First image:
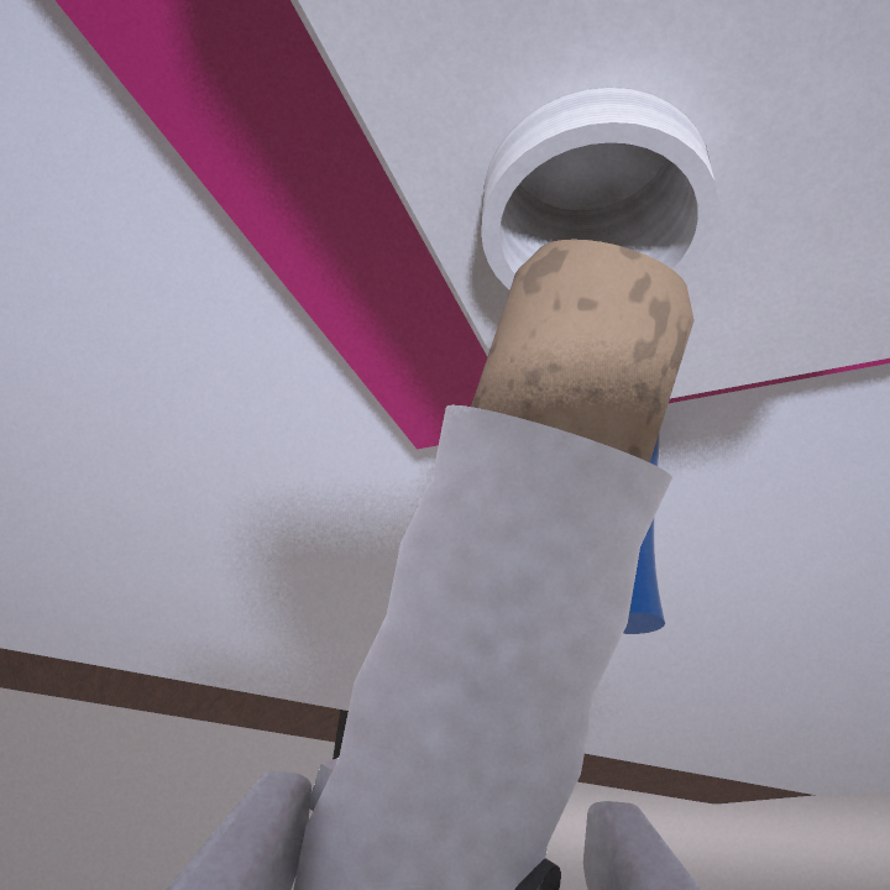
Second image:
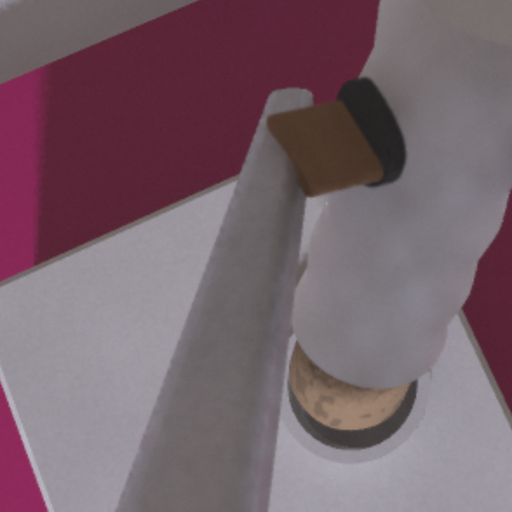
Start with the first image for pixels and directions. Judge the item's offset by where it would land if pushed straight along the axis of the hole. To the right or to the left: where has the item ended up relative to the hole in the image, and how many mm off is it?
To the right, 0.9 mm
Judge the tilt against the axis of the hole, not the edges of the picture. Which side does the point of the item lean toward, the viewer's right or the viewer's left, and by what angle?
The viewer's right, 21.7°
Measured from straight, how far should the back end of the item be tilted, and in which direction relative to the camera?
25.9°, toward the camera
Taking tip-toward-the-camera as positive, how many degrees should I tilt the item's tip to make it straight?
-25.9 degrees
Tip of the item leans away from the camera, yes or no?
No
